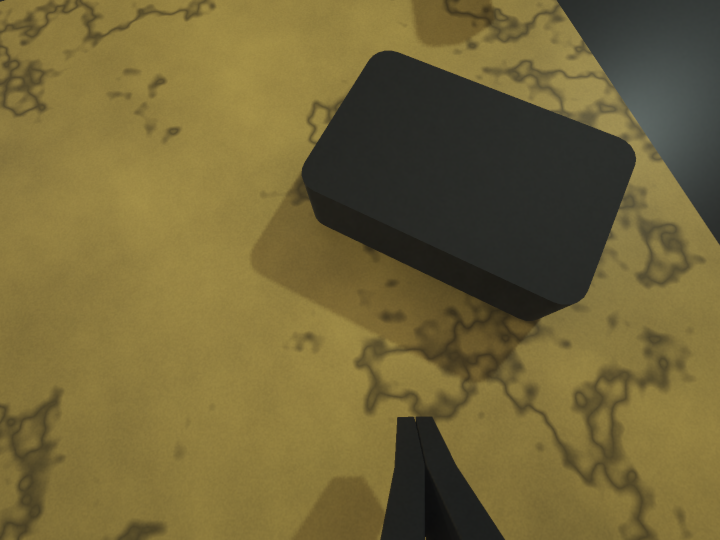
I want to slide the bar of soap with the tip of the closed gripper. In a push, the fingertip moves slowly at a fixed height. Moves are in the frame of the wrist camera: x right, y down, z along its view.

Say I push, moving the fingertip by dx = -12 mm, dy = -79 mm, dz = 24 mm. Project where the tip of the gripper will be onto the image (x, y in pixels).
(368, 172)

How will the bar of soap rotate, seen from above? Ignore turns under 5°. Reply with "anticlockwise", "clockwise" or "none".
clockwise
